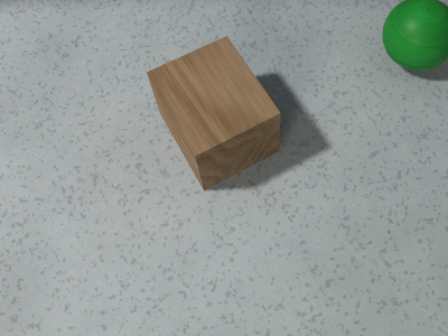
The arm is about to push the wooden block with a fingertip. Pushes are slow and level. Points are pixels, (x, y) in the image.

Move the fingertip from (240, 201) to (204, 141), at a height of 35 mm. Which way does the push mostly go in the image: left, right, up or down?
up

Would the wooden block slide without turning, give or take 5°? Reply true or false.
false
